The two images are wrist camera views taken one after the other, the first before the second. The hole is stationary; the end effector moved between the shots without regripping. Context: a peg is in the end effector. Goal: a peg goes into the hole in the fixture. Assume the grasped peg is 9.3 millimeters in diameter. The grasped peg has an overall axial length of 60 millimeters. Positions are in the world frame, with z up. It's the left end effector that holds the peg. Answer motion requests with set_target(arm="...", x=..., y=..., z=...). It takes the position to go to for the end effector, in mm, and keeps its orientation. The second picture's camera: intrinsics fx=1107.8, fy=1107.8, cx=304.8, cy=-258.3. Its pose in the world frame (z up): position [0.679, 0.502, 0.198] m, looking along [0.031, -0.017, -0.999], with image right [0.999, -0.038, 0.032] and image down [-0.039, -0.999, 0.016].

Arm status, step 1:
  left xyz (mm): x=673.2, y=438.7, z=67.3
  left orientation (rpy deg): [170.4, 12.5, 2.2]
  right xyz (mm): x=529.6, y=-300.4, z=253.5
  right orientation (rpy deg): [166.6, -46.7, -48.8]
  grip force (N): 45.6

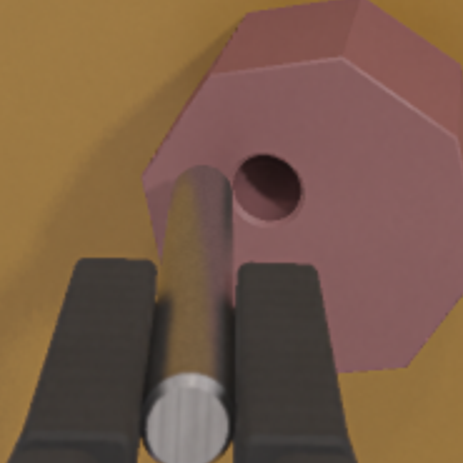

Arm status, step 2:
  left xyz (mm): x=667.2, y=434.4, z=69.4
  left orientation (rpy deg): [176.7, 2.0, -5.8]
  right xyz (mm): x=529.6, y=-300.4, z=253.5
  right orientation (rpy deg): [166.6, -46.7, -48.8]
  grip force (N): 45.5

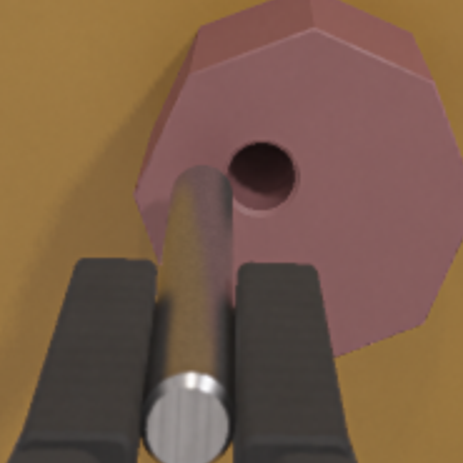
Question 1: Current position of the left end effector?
x=667.2, y=434.4, z=69.4

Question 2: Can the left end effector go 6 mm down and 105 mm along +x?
set_target(arm="left", x=772.2, y=434.4, z=63.4)
